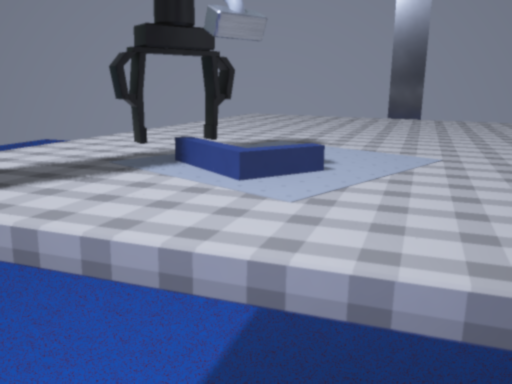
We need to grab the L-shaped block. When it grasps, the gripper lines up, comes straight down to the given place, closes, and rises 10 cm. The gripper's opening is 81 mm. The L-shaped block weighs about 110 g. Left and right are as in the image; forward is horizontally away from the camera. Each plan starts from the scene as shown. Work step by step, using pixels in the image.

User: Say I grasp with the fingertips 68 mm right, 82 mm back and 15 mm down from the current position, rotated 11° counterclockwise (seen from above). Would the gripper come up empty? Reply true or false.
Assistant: Open fingertips: (199, 170) and (259, 162)
Their height above the table: 5 mm
Way in: clear.
The fingers overlap it by 22 mm from their tips.
Width at the pads: 22 mm
Once gripped, the pads press on it head-on.
Weight: about 110 g
Center of mass: (239, 157), 20 mm horizontally from the middle of where it's gripped
The pads can hold that.
Answer: false

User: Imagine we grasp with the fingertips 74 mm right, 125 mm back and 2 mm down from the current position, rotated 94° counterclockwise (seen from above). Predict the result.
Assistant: Open fingertips: (211, 154) and (261, 166)
Their height above the table: 19 mm
Way in: a finger hits the L-shaped block at (213, 146).
Answer: A finger hits the L-shaped block on the way in.

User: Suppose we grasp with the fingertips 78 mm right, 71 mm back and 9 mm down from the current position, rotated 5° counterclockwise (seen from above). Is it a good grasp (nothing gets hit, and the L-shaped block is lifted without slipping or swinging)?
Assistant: Open fingertips: (207, 162) and (270, 155)
Their height above the table: 11 mm
Way in: clear.
The fingers overlap it by 15 mm from their tips.
Width at the pads: 20 mm
Once gripped, the pads press on it head-on.
Weight: about 110 g
Center of mass: (239, 157), 20 mm horizontally from the middle of where it's gripped
The pads can hold that.
Answer: Yes.

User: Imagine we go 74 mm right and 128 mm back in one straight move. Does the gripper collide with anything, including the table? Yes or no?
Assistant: Path of the gripper's tip: (177, 140) to (235, 158)
Height above the table: 21 mm to 21 mm
After 121 mm, a finger hits the L-shaped block at (269, 146).
Answer: Yes

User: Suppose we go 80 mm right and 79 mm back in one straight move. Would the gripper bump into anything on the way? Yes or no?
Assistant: Path of the gripper's tip: (177, 140) to (243, 151)
Height above the table: 21 mm to 21 mm
Nothing is in the way.
Answer: No
